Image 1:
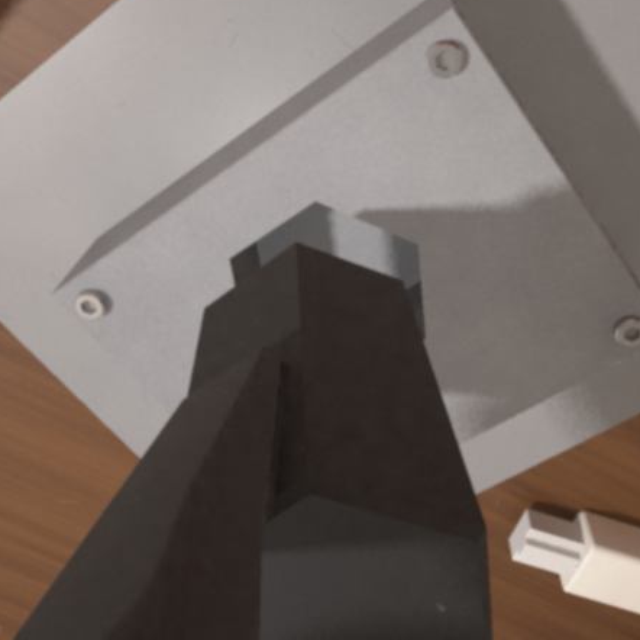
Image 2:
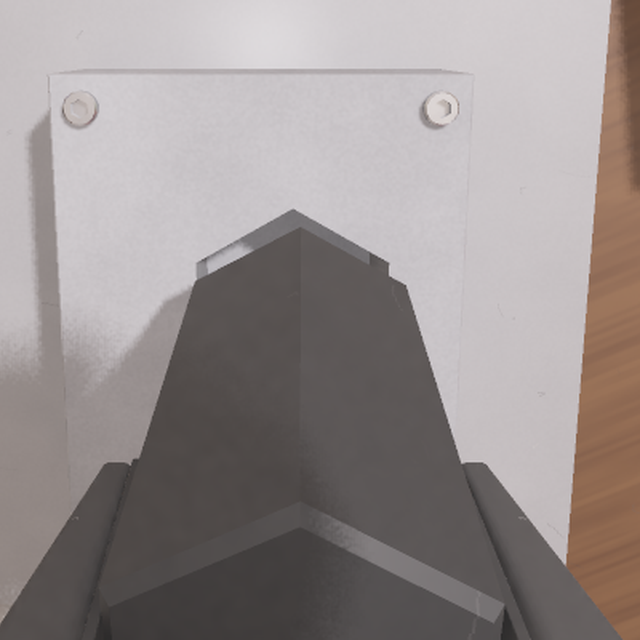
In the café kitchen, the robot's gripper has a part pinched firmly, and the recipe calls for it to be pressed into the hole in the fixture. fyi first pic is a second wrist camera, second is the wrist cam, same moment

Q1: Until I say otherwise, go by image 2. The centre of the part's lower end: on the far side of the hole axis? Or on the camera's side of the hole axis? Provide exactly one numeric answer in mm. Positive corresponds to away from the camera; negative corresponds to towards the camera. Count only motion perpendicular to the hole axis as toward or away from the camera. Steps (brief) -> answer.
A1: Image 2: leading end at (299, 332), hole at (292, 315)
Image 1: leading end at (311, 340), hole at (329, 299)
Let g be the gap along the axis, d the offset away from image 2's camera, and s the offset to the right in image 2
s ≈ 0.8 mm
In image 2 it looks 2.7 mm out along the axis: 0.38 g + 0.92 d - 0.01 s = 2.7
In image 1 it looks 7.0 mm out along the axis: 0.51 g - 0.66 d - 0.55 s = 7.0
Solving: g = 12.0 mm, d = -2.0 mm
Answer: -2.0
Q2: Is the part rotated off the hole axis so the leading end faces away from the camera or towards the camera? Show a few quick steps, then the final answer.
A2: Leading end at (299, 332)
30 mm back along its center line: (298, 476)
If it were straight, that would be at (311, 444)
The difference has a component of 31.9 px away from the camera
At about 8.13 px/mm, that's 31.9 / 8.13 = 3.9 mm
Its rear end leans asin(3.9 / 30) = 7° that way, so its leading end points towards the camera
Answer: towards
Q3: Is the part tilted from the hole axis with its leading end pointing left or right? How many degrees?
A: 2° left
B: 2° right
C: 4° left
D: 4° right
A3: D
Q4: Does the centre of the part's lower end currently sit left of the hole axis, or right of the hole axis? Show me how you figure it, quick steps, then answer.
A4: Leading end at (299, 332), hole at (292, 315)
Gap along the axis ≈ 11.8 mm
Pushed straight in, it lands at (295, 304)
Its miss has a component of 4.7 px right
Scale that way ≈ 5.8 px/mm
Offset = 4.7 / 5.8 = 0.8 mm
Answer: right
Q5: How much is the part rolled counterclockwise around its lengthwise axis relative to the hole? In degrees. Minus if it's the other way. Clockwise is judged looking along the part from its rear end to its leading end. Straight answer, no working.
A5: 0
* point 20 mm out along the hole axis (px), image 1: (319, 366)
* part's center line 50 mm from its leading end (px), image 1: (330, 600)
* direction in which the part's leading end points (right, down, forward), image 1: [-0.08, -0.36, 0.93]
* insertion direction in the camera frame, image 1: [0.06, -0.40, 0.92]
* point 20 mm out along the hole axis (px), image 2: (297, 370)
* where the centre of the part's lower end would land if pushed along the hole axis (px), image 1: (317, 302)
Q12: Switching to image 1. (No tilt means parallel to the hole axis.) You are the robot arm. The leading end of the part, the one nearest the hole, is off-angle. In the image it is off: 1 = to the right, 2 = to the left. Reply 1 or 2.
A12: 2
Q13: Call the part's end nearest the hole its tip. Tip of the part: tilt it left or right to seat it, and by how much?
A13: Right by 7°
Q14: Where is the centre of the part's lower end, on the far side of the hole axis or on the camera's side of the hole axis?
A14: far side
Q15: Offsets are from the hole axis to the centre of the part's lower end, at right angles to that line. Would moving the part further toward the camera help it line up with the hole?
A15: Yes
